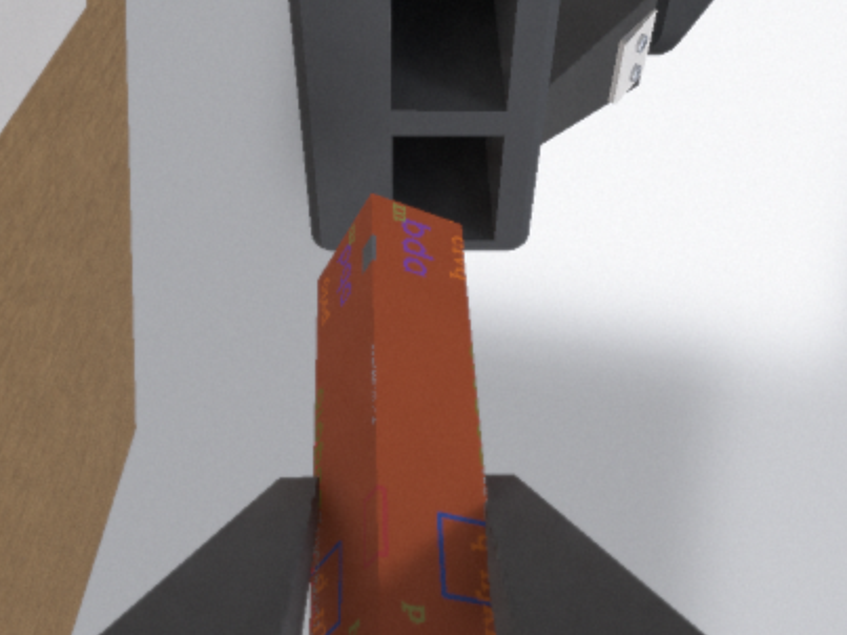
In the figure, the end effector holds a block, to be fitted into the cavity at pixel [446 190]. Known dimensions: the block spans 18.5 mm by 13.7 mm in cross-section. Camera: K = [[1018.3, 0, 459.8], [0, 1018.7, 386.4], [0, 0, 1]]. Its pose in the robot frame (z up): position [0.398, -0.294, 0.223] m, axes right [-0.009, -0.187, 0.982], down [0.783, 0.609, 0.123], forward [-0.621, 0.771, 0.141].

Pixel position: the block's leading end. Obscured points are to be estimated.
(387, 251)

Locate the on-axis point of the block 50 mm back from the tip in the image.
(398, 571)

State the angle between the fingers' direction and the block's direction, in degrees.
36 deg

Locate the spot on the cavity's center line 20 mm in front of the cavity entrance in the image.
(450, 280)

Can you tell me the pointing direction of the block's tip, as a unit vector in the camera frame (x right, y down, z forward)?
[-0.07, -0.80, 0.60]

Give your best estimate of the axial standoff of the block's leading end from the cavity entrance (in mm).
22.1 mm

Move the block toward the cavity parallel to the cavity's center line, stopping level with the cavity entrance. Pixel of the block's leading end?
(387, 151)

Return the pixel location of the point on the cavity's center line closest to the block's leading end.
(451, 290)

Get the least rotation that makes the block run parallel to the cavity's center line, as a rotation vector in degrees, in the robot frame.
[0, 1, -1]

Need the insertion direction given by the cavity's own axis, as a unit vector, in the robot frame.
[-1.00, 0.00, -0.06]

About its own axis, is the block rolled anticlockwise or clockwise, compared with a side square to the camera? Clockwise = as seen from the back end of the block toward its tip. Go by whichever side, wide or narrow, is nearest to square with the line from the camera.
Clockwise

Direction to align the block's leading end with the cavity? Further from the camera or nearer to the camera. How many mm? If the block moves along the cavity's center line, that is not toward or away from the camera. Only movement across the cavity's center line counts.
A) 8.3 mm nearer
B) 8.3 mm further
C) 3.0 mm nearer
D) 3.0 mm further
B

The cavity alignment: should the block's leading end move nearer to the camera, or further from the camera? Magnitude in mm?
Further, 8.3 mm

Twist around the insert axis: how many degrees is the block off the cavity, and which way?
26°, clockwise

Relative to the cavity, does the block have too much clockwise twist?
Yes.

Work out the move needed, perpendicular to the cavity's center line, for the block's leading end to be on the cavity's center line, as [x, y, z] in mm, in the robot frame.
[-0.6, 6.6, 10.4]

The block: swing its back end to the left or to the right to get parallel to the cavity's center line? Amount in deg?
Left, 1 deg

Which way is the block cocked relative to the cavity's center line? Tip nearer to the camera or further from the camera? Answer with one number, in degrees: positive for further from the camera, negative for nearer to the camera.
-1

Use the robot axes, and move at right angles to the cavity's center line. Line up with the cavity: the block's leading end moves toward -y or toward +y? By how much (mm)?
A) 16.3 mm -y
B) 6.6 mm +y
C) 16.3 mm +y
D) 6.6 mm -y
B

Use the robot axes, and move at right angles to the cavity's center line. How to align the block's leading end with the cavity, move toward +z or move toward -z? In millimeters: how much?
+z, 10.4 mm

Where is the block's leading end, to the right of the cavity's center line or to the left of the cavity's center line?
Left

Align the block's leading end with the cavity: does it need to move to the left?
No

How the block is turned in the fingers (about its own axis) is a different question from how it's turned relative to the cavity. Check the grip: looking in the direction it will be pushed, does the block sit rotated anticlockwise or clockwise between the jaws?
It sits rotated clockwise between the jaws.

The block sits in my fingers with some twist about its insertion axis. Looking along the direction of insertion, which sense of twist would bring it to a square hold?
Counterclockwise

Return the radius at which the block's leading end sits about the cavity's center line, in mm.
12.3 mm
